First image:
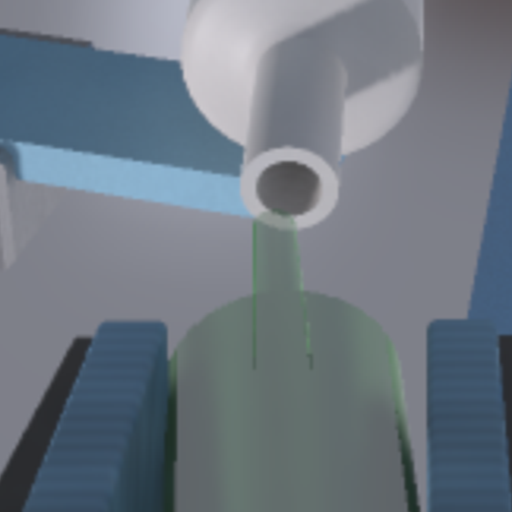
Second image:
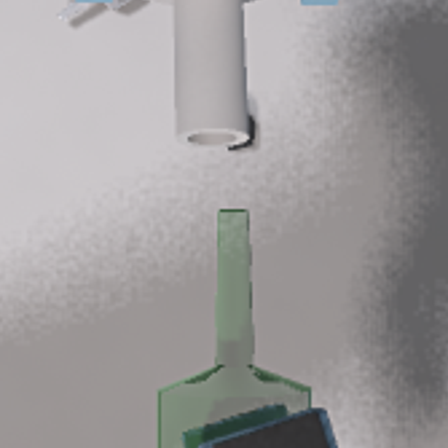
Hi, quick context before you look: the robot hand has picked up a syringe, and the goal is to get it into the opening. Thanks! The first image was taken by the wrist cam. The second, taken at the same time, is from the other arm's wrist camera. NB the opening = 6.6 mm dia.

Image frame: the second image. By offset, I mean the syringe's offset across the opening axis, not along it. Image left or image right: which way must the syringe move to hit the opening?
Image left
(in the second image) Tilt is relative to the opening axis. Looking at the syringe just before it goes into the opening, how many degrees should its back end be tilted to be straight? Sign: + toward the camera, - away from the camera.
+6°
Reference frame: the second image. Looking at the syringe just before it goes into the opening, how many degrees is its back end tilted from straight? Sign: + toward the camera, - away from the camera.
-6°
